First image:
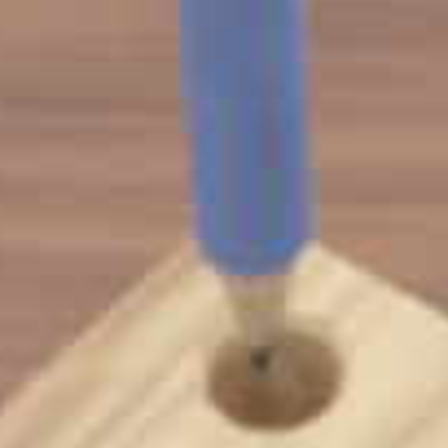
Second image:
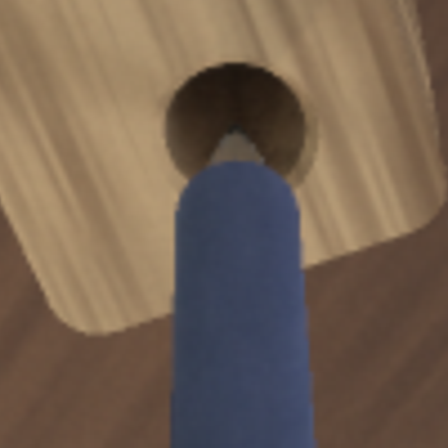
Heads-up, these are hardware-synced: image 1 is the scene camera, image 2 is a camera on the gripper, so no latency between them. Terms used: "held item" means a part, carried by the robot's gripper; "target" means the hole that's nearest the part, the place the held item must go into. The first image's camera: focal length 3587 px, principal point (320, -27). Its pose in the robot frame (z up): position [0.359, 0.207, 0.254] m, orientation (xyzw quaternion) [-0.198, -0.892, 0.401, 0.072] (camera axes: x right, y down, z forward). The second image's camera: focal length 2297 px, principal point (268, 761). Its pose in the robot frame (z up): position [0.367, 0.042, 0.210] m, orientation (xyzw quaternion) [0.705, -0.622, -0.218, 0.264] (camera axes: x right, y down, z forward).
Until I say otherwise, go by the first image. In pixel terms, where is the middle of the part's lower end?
(261, 368)
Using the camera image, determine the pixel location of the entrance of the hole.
(273, 370)
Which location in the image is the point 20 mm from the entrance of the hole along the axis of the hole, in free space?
(262, 189)
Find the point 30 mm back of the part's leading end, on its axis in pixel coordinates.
(244, 90)
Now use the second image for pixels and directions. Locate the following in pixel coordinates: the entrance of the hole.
(235, 136)
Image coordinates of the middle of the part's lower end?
(235, 128)
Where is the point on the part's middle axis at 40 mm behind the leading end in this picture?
(241, 399)
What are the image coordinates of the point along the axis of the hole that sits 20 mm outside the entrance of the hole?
(237, 259)
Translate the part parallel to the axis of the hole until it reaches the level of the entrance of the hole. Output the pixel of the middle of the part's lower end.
(235, 124)
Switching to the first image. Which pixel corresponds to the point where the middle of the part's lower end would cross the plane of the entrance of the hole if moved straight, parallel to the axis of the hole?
(261, 375)
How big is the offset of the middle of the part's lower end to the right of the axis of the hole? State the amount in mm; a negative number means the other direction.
-0.9
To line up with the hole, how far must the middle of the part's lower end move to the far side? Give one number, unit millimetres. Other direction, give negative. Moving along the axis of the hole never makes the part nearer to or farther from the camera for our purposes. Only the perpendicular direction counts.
0.5
